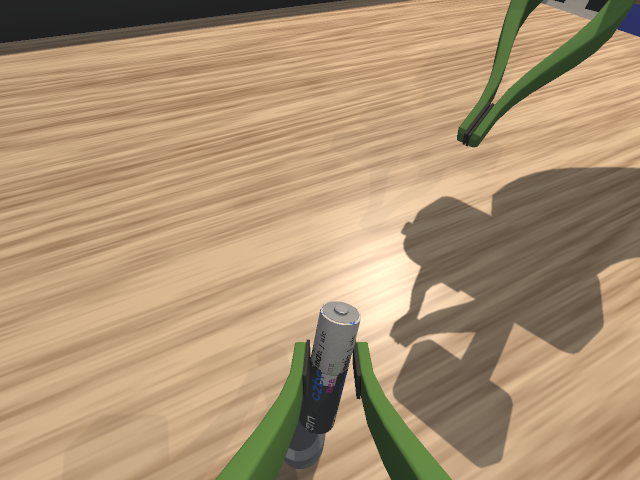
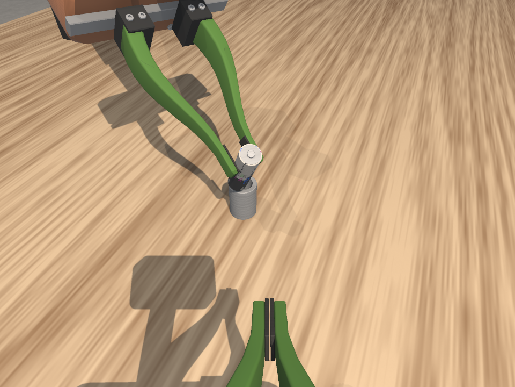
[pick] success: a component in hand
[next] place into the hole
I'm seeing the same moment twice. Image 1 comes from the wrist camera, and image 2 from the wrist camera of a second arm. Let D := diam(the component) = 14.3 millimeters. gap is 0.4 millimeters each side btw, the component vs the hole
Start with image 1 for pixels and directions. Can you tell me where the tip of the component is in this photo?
(316, 418)
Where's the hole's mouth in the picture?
(299, 429)
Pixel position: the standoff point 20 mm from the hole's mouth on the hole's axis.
(297, 418)
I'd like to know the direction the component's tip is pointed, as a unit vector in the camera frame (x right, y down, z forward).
[-0.17, 0.92, 0.35]
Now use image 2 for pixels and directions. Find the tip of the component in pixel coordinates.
(237, 181)
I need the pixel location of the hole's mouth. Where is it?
(242, 183)
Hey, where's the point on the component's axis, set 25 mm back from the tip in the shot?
(243, 169)
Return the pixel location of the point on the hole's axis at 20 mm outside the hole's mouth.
(242, 162)
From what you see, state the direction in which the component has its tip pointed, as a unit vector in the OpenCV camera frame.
[-0.21, 0.29, 0.93]
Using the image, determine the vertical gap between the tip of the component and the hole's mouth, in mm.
7.4
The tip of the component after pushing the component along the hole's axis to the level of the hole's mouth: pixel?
(237, 189)
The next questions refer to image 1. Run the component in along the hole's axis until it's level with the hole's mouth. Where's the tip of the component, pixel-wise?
(316, 422)
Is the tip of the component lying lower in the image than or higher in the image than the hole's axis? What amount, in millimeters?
2.5 mm higher
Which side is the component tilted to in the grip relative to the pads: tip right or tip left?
left
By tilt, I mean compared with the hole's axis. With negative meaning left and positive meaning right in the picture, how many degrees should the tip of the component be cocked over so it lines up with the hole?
9°
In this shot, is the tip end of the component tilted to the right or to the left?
It's tilted to the left.
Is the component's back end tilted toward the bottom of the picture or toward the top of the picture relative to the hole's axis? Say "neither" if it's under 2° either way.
up
